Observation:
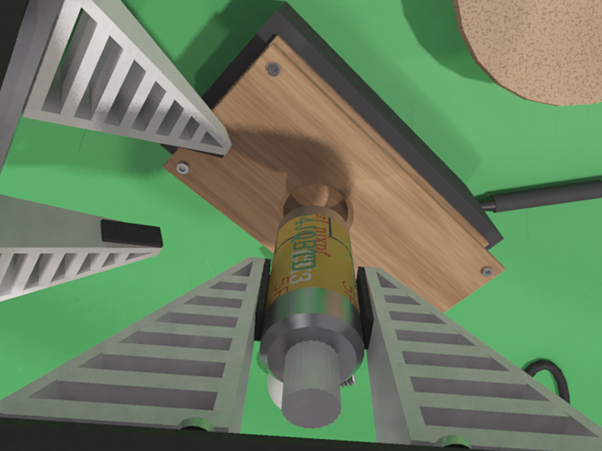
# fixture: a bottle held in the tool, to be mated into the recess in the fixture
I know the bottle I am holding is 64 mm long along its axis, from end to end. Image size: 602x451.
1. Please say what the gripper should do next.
Shift the bottle 1 mm right and 5 mm away from the camera. Then push it straight in.
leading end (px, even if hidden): (313, 233)
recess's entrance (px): (315, 216)
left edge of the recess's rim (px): (282, 216)
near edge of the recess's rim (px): (315, 186)
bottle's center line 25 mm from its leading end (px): (312, 282)
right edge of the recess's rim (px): (348, 216)
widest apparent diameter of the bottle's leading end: 60 px
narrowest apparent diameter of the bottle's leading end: 50 px
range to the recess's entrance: 16.4 cm
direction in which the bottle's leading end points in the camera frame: [0.01, -0.44, 0.90]
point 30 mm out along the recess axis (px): (315, 264)

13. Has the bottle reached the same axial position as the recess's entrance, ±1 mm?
no
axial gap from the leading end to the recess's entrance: 21 mm
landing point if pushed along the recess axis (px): (313, 203)
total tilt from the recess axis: 0 degrees
